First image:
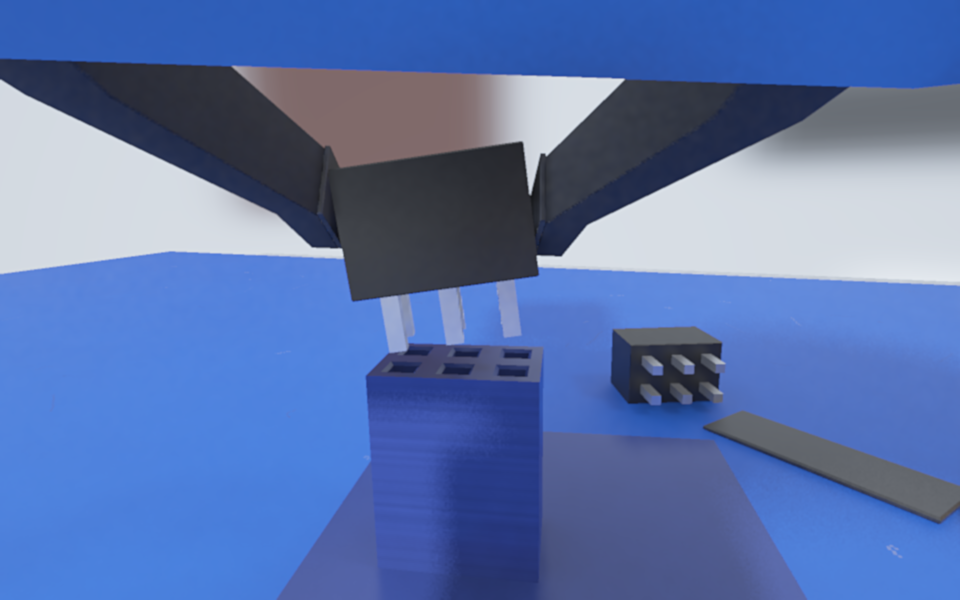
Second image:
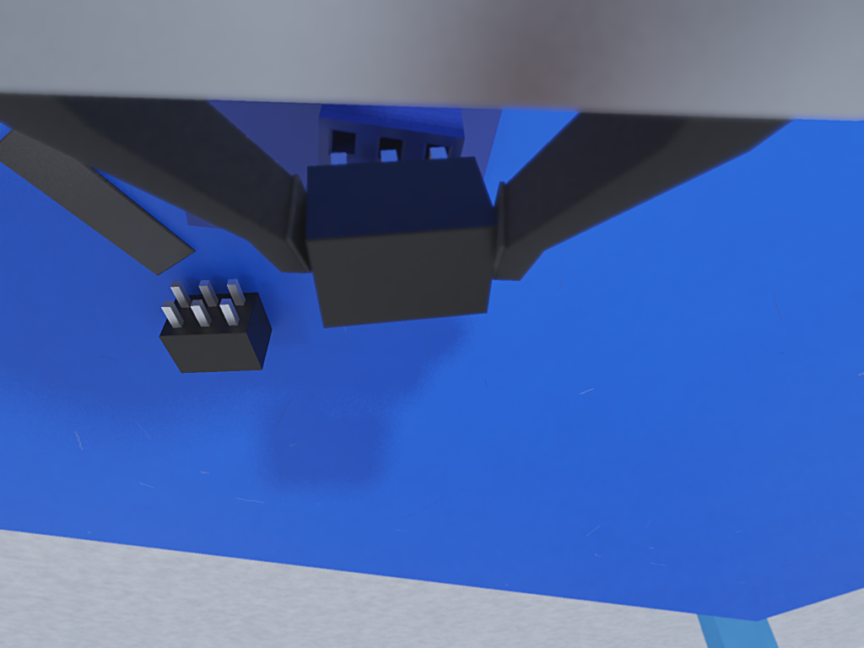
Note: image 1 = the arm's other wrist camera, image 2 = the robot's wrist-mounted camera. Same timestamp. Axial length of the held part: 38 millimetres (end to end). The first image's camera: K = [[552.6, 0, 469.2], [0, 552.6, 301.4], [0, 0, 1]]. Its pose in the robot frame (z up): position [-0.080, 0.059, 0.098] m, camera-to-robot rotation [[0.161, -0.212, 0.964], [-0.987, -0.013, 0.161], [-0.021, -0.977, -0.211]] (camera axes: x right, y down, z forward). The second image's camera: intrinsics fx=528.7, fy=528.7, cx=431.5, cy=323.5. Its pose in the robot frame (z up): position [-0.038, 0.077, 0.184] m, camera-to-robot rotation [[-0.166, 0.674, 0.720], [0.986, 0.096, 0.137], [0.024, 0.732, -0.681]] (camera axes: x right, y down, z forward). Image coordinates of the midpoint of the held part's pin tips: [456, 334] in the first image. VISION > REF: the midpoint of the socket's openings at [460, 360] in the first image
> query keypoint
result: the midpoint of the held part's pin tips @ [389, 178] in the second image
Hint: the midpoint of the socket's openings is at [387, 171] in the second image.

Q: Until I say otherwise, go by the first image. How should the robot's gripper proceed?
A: Tilt the held part's back end 7° right, pivoting on its leading end. Turn it 8° clockwise, as seen from its back end. Shift the held part 2 mm away from the camera. Then slide it straight in.
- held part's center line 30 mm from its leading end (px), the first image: [436, 197]
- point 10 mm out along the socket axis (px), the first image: [459, 317]
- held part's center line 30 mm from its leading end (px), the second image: [402, 255]
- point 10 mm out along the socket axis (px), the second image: [386, 192]
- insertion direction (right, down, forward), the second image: [-0.02, -0.73, 0.68]
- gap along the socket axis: 7 mm
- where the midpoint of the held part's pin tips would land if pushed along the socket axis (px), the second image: [390, 164]
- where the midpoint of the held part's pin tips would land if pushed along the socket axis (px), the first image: [457, 362]
